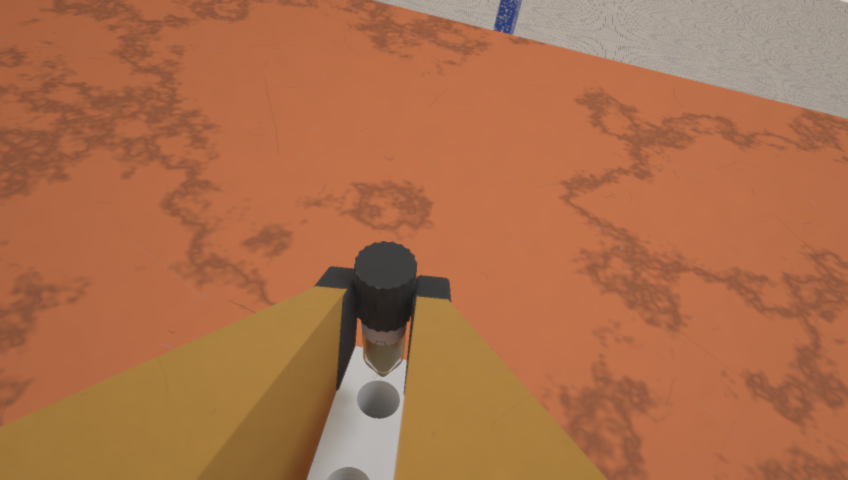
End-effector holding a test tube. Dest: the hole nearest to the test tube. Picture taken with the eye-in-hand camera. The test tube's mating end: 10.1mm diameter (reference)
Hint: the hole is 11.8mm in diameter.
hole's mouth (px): [378, 399]
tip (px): [382, 372]
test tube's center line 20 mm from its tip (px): [384, 327]
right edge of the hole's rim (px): [399, 402]
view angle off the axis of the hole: 31°
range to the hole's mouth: 16.0 cm
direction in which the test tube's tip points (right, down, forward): [-0.07, 0.68, 0.73]
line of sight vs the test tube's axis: 30°
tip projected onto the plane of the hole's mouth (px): [377, 401]

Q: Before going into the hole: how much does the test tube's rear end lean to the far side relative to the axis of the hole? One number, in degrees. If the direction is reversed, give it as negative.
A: -4

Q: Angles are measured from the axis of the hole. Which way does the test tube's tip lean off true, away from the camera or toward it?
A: Away

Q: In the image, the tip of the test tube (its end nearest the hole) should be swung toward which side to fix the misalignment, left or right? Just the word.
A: left

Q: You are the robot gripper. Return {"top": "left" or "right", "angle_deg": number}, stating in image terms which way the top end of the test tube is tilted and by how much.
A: {"top": "left", "angle_deg": 4}

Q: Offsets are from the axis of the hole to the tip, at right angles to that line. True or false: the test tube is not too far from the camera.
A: True
